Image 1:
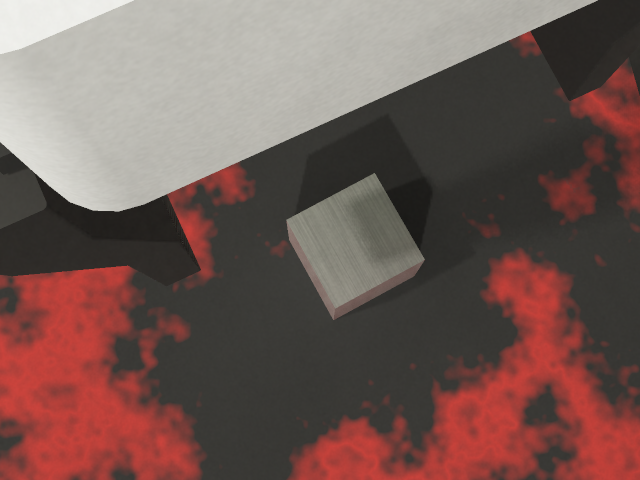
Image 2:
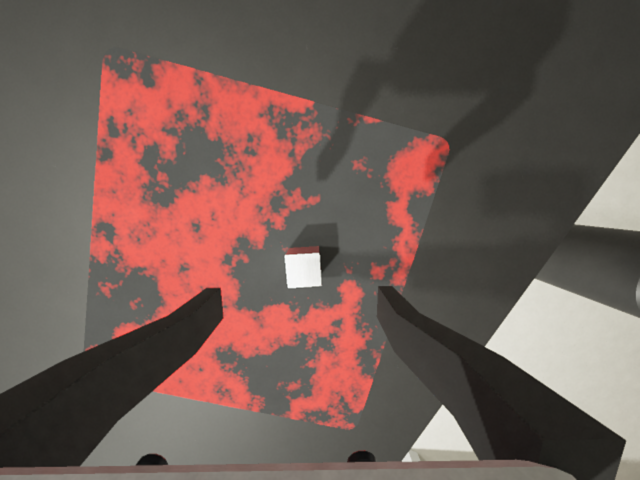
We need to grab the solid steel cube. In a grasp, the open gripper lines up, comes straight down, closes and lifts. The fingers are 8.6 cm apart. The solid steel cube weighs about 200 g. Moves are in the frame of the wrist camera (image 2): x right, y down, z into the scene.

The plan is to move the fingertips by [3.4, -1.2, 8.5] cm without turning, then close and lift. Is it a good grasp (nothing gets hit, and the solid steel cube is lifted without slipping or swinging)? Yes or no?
No
